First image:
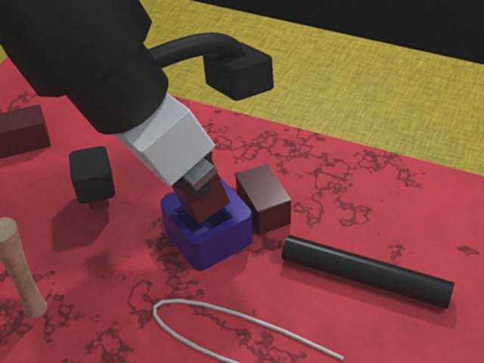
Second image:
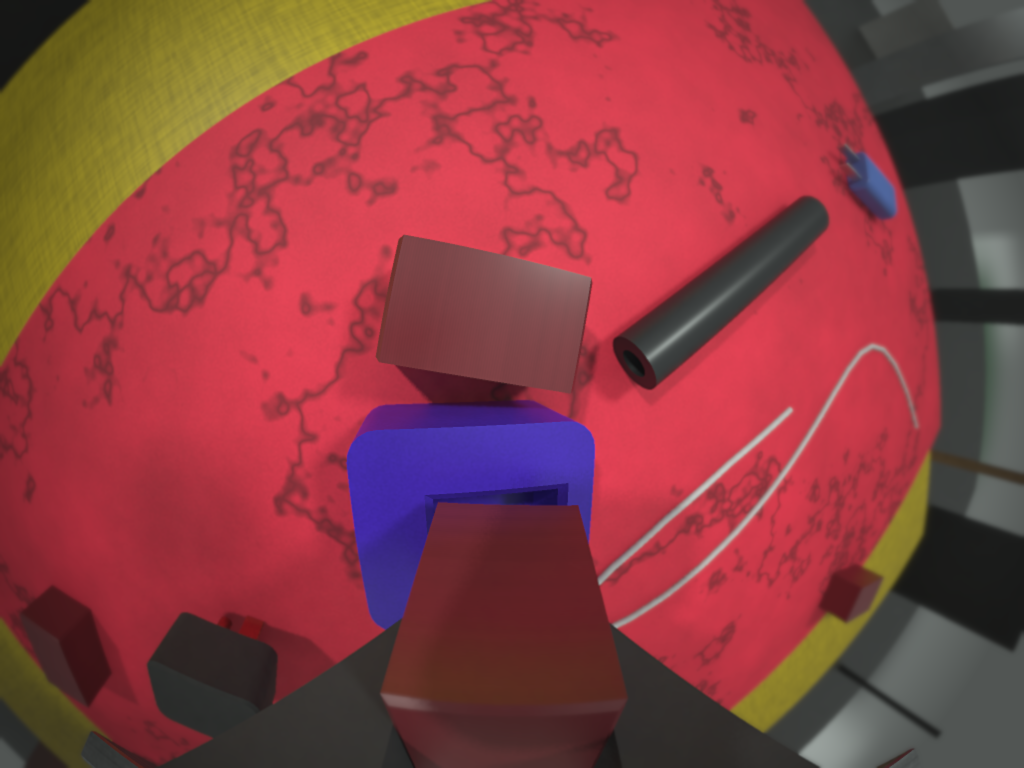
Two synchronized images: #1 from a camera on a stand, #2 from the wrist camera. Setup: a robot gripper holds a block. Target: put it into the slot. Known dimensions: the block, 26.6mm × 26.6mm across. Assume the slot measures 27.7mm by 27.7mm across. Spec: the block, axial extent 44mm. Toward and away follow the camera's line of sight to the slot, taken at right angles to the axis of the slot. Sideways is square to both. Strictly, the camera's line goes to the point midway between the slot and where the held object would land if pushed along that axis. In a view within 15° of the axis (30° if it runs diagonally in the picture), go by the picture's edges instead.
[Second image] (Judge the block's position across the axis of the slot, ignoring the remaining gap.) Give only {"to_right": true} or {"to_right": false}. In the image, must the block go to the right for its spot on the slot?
{"to_right": false}
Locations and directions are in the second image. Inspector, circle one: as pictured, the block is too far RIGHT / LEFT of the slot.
Right
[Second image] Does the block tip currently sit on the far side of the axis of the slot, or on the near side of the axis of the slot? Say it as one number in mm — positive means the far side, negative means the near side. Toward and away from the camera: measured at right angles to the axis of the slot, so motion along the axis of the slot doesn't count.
-2.9
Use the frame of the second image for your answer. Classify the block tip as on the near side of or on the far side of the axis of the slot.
Near side
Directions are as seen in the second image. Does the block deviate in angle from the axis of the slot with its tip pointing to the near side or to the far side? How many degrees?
Near side, 3.1 degrees
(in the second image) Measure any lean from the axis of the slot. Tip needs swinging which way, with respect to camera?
Away from the camera.
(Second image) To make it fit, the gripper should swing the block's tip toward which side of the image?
Left
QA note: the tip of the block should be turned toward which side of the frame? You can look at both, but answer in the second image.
Left
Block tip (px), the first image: (206, 205)
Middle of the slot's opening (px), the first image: (203, 213)
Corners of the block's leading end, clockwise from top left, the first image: (183, 207), (212, 189), (229, 203), (199, 223)
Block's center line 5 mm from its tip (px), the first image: (203, 200)
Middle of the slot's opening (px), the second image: (499, 553)
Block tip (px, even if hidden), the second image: (507, 555)
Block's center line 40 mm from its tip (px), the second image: (503, 732)
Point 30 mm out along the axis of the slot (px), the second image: (541, 640)
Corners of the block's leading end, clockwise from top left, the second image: (444, 504), (572, 506), (561, 596), (451, 594)
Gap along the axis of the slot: 6.4 mm
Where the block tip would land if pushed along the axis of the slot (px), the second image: (500, 541)
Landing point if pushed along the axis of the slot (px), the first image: (207, 211)
